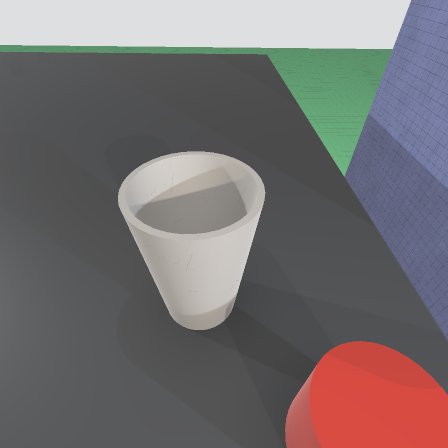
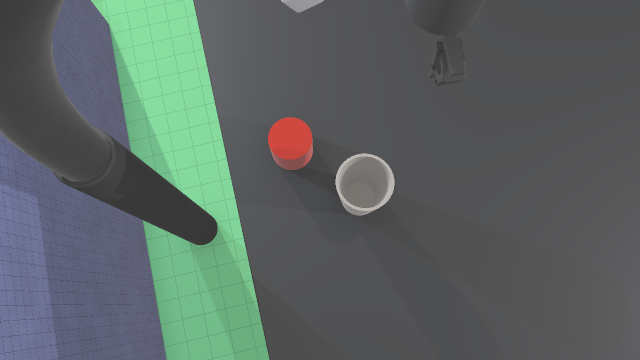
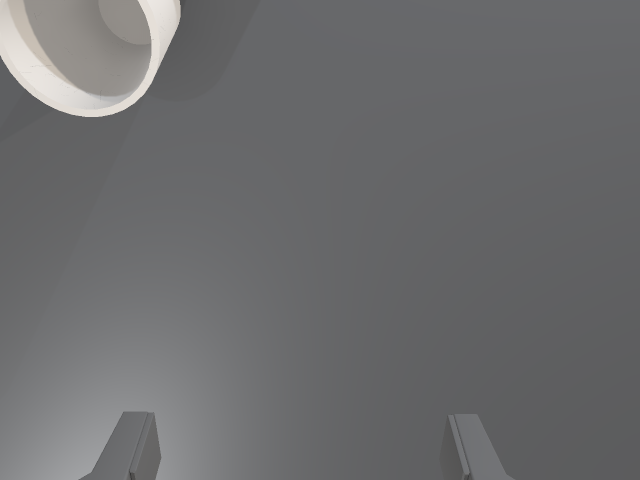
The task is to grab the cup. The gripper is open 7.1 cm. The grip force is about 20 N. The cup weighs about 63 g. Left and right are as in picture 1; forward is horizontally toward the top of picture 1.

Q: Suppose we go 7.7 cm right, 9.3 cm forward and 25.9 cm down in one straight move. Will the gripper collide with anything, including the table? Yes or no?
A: Yes
